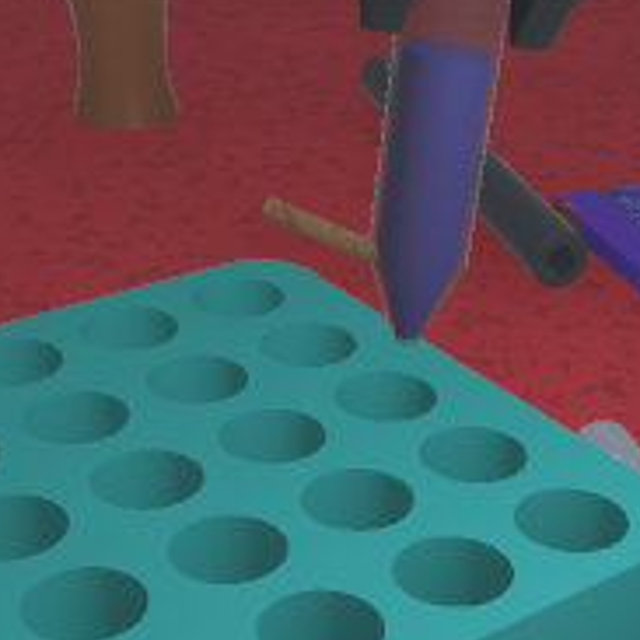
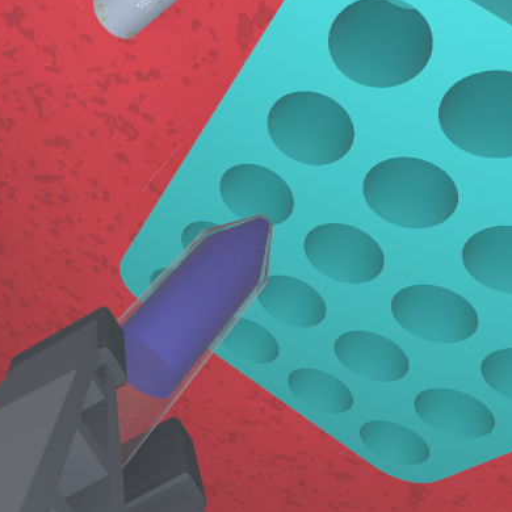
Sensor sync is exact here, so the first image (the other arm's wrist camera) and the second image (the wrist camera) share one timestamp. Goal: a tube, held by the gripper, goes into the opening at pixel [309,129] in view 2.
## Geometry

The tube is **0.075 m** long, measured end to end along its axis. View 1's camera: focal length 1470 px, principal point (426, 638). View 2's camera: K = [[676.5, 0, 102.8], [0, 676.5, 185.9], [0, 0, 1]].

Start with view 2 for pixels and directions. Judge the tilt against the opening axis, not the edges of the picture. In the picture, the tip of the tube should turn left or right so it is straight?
left

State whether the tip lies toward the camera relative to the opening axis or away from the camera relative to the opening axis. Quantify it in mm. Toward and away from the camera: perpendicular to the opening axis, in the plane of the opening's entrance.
13.7 mm away

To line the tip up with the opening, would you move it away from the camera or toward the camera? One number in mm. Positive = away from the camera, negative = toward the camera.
-13.7
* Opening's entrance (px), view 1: (473, 454)
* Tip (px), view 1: (405, 340)
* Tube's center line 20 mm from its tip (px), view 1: (424, 207)
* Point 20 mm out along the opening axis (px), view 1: (481, 332)
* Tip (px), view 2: (264, 222)
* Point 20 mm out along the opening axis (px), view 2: (275, 190)
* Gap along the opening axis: 13.8 mm
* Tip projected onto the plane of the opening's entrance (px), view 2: (286, 180)
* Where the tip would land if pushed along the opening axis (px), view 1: (402, 422)

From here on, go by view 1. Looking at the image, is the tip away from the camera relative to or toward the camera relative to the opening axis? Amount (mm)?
8.3 mm away

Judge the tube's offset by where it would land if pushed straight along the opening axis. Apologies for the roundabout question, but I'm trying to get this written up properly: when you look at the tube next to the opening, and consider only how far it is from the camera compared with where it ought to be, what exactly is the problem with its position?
It's too far from the camera
